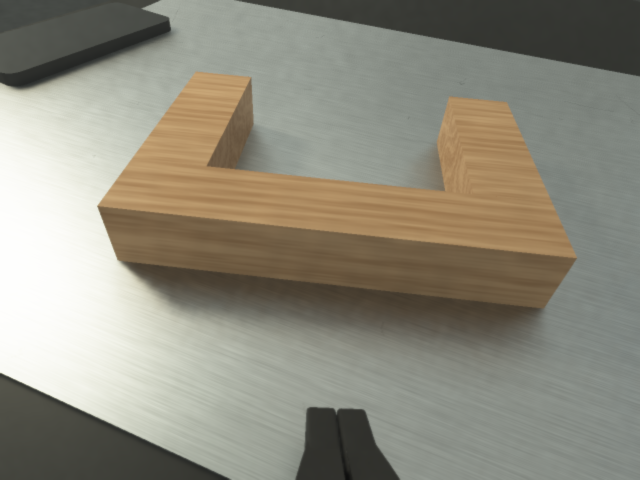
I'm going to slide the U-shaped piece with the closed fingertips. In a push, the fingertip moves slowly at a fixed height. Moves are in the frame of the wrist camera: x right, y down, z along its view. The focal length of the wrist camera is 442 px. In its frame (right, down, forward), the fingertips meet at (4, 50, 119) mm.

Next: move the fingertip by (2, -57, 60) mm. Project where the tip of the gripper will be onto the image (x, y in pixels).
(336, 223)

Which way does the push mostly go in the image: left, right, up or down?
up

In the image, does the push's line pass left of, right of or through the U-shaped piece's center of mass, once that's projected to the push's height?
Through it

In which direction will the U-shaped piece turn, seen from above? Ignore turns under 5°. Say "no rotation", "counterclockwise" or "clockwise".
no rotation
